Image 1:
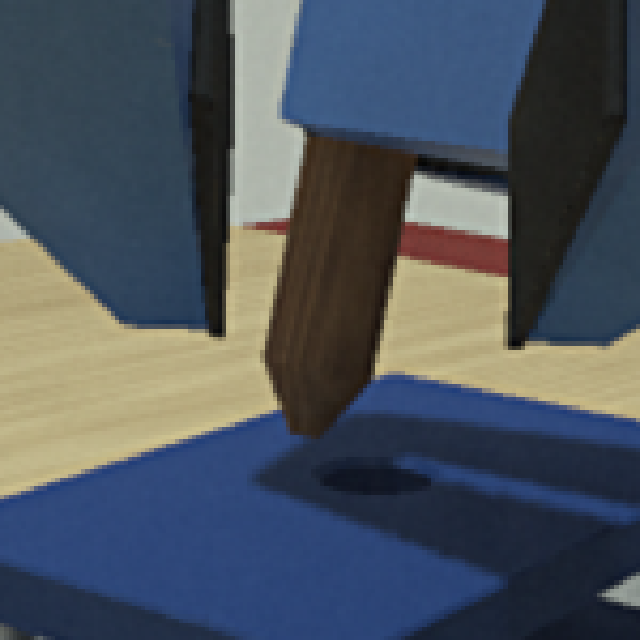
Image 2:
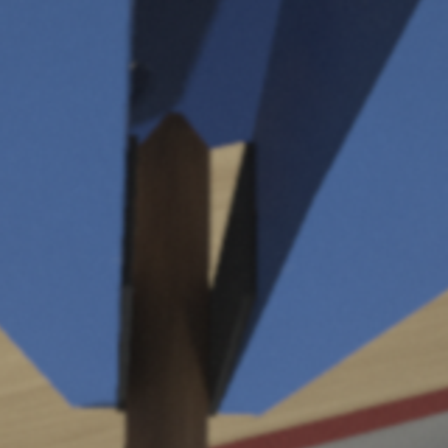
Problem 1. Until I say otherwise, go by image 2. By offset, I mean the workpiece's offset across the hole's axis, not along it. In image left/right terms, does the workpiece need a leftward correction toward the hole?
Yes
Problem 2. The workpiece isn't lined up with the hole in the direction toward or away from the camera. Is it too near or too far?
Too far
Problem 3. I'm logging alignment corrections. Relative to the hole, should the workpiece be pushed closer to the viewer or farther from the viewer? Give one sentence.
It should be pushed closer to the viewer.
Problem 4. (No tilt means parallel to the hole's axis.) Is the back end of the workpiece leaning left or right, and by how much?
Left, 19°
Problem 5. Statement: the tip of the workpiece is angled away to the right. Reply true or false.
true
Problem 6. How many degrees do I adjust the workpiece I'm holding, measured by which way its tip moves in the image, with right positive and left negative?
-19°
